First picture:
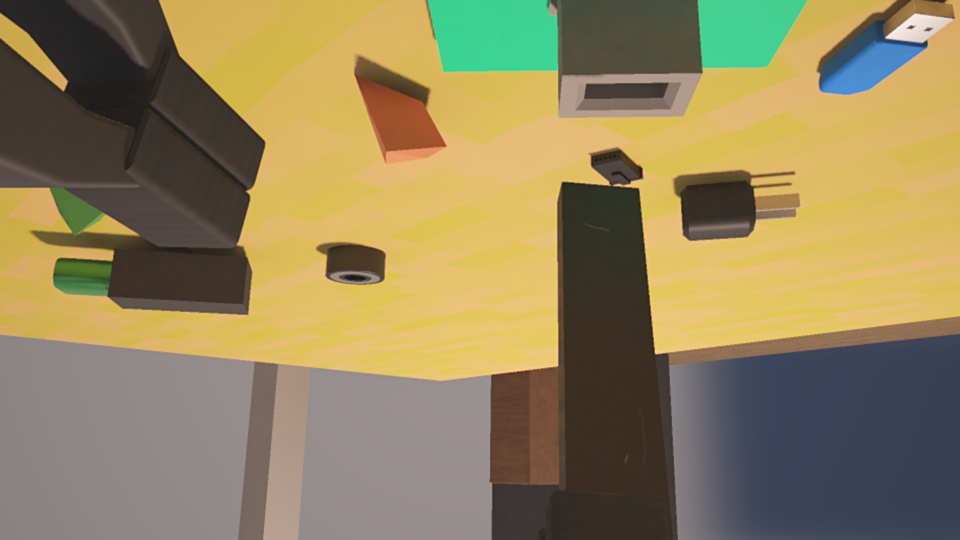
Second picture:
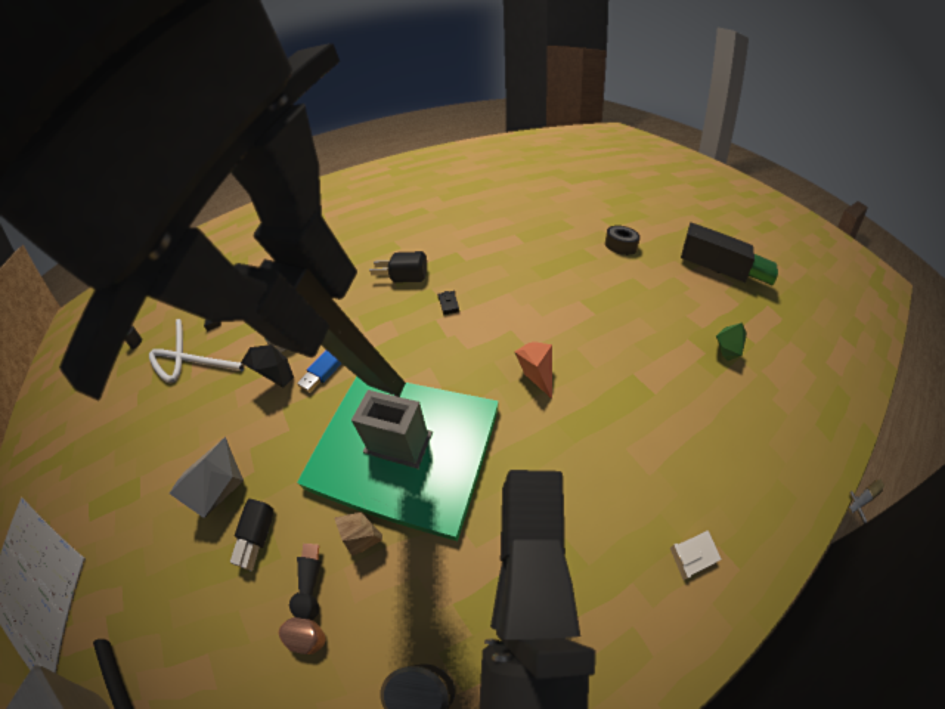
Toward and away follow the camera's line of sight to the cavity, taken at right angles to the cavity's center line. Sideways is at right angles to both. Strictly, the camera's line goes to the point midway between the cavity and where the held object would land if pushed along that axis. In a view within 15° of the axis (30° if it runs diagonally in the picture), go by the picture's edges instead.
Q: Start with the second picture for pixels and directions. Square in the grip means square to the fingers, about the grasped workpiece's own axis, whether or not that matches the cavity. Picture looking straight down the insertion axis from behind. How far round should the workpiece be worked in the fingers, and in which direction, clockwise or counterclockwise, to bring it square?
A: 2° counterclockwise
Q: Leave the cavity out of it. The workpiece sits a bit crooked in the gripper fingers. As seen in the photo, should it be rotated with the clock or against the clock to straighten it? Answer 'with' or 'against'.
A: against
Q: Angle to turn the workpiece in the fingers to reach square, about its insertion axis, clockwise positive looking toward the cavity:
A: -2°
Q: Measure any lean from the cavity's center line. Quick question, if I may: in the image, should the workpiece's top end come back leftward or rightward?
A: It should come back 13° rightward.
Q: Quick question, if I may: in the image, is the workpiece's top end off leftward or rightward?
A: It is off 13° leftward.
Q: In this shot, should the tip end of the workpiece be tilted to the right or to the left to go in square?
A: It should be tilted to the left.
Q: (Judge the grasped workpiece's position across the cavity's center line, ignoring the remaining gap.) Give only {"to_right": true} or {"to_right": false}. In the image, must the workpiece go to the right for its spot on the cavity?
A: {"to_right": false}
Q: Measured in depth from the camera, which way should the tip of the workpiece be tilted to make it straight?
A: Toward the camera
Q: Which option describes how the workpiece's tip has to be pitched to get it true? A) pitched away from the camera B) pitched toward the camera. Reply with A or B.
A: B
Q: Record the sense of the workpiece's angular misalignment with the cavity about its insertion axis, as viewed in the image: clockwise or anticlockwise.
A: clockwise
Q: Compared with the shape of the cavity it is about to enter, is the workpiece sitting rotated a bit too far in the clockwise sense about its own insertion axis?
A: Yes
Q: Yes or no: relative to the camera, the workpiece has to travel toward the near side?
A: No
